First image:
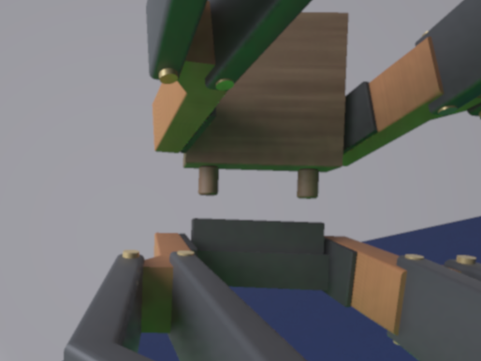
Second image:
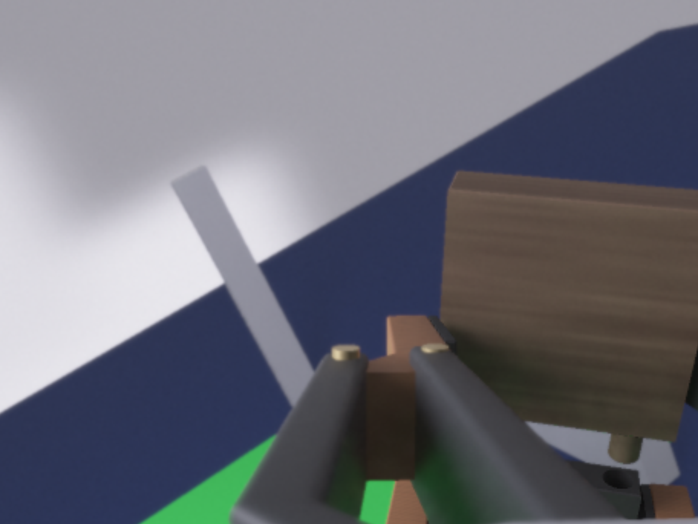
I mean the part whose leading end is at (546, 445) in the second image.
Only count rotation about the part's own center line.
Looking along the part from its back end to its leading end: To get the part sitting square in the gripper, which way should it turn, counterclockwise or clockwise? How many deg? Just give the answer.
17° counterclockwise
